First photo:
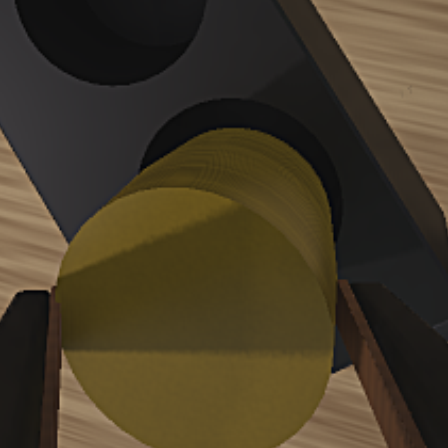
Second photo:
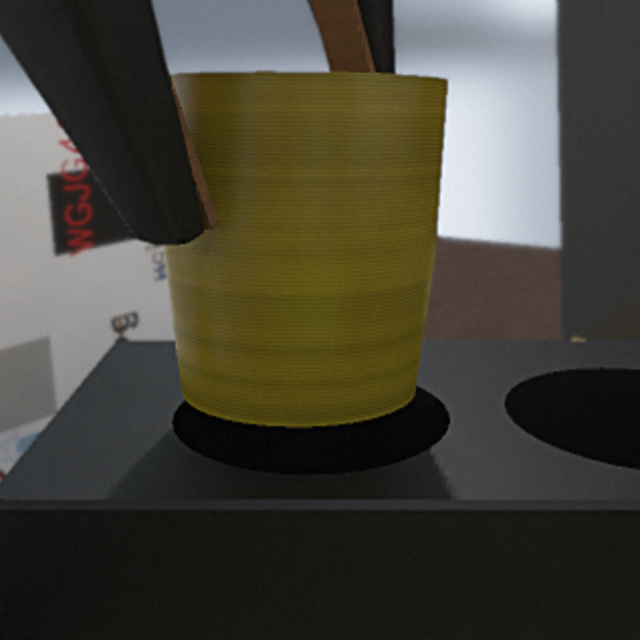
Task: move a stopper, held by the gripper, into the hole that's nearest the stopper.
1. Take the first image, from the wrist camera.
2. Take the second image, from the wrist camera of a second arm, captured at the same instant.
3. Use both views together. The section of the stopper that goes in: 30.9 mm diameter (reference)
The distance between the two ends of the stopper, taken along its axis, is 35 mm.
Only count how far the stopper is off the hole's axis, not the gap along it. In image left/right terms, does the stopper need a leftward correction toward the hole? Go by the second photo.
No

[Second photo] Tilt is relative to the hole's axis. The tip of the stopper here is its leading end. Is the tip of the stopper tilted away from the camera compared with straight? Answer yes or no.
no

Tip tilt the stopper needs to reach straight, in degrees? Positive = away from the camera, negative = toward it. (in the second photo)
+2.7°

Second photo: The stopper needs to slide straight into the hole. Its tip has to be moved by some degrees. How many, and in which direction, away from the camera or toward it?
2.7 degrees, away from the camera.
